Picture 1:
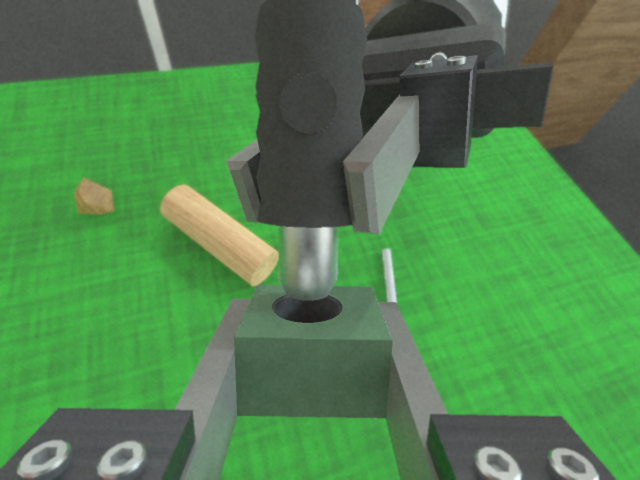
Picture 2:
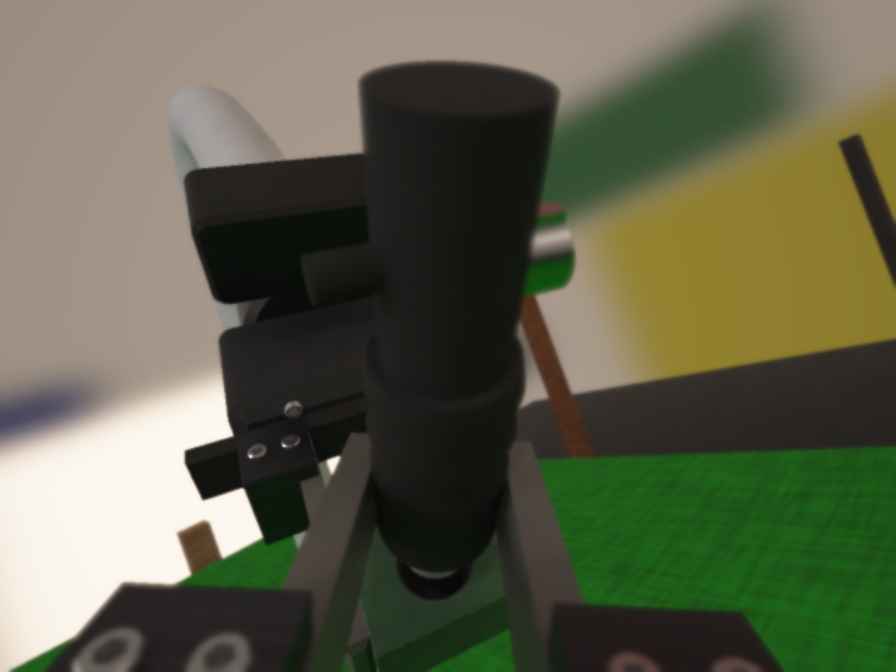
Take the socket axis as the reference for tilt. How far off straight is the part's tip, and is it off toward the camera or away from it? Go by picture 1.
3.9°, toward the camera
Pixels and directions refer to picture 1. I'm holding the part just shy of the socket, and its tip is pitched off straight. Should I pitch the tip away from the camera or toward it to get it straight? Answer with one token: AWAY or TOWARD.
AWAY
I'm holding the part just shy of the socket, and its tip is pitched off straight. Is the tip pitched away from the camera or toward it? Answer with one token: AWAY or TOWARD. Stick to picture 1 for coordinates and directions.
TOWARD
